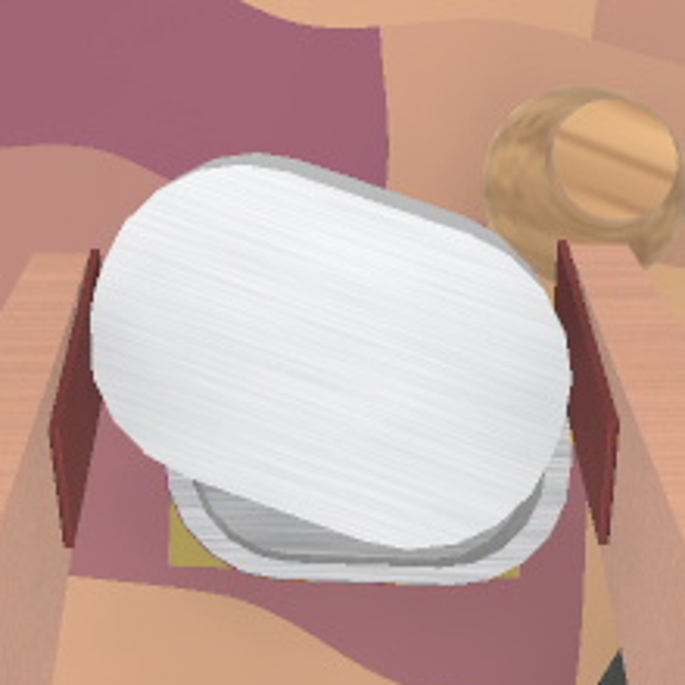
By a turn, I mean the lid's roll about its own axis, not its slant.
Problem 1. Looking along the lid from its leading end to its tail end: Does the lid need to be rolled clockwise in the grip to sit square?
yes

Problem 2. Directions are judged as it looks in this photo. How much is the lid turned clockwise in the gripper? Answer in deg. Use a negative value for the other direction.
20

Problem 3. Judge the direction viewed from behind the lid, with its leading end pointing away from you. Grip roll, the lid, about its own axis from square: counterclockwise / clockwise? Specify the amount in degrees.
20 deg clockwise

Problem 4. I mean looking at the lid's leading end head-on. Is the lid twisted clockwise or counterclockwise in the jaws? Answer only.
counterclockwise
